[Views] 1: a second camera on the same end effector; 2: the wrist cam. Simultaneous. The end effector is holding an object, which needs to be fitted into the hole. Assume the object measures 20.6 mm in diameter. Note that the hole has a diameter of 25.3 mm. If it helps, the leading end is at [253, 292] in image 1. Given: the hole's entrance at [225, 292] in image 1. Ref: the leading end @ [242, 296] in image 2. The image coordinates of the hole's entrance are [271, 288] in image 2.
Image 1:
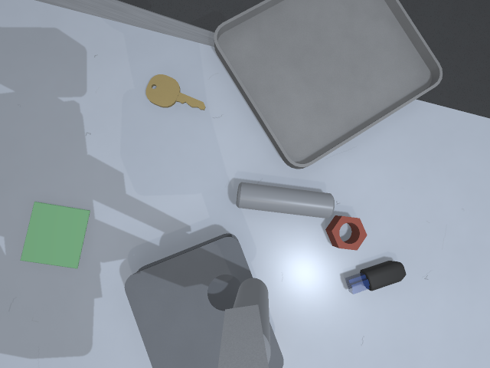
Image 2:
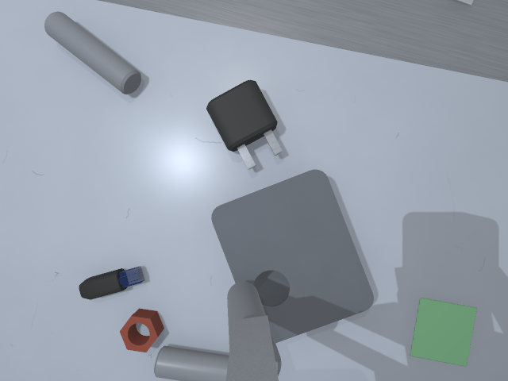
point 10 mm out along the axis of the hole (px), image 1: [225, 297]
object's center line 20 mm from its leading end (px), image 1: [251, 303]
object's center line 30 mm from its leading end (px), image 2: [246, 316]
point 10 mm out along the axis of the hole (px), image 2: [271, 293]
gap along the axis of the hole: 8.7 mm
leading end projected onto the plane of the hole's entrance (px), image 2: [243, 291]
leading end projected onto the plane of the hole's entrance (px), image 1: [251, 288]

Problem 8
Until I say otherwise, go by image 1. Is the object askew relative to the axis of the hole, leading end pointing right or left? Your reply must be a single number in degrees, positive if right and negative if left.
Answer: +8.9

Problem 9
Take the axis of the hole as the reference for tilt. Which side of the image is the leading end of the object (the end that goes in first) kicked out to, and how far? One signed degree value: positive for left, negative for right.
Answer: -8.9°
